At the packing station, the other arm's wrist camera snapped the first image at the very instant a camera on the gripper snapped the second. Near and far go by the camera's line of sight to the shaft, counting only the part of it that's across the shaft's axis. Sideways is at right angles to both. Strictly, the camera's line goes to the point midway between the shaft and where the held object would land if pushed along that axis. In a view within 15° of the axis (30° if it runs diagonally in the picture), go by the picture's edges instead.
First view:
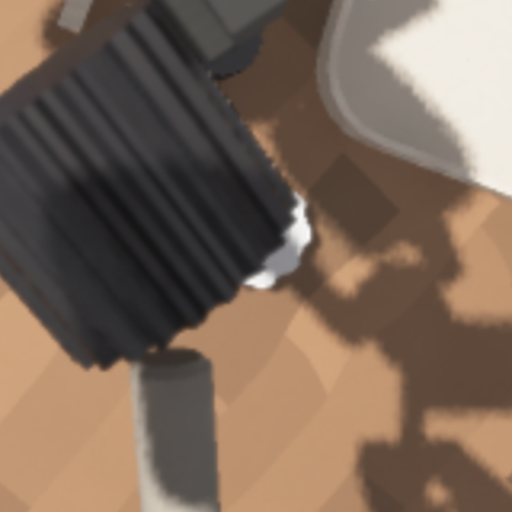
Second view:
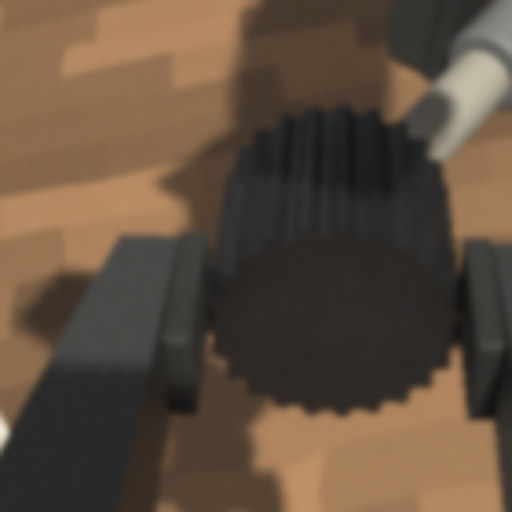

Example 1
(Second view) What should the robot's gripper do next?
Tilt the gripped knob's rear end 24° to the left and 24° further from the camera, pivoting on its leading end. Move the gripped knob 2.2 mm to the right and 1.3 mm further from the camera. Then guide it straight on.
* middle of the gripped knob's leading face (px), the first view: (181, 273)
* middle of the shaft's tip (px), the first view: (170, 356)
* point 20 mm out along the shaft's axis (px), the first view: (154, 128)
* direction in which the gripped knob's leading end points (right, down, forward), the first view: [0.57, 0.68, 0.46]
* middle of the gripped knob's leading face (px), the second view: (336, 199)
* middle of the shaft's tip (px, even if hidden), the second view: (386, 178)
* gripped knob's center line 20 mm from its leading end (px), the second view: (333, 329)
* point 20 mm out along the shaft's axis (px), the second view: (278, 289)
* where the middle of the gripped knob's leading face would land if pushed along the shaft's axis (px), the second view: (376, 158)
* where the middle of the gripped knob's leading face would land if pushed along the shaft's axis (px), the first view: (187, 363)
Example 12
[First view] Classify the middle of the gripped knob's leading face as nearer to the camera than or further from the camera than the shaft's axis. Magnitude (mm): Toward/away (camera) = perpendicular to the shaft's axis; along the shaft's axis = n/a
nearer, 2.2 mm
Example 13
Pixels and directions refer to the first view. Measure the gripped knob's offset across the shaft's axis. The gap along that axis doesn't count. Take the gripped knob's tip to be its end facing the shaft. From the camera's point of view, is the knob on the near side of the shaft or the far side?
The near side.
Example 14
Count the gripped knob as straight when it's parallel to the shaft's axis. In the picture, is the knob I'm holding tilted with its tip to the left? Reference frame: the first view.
No
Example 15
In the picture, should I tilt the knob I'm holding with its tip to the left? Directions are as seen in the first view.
Yes
